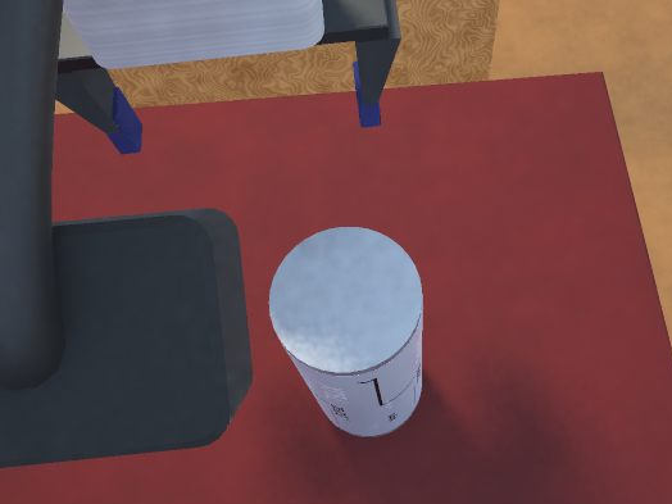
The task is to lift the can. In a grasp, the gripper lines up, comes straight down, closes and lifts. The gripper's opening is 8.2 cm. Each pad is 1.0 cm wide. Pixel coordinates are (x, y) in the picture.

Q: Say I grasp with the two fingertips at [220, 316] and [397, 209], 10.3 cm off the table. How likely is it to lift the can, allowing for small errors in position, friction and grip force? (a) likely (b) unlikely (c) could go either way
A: b
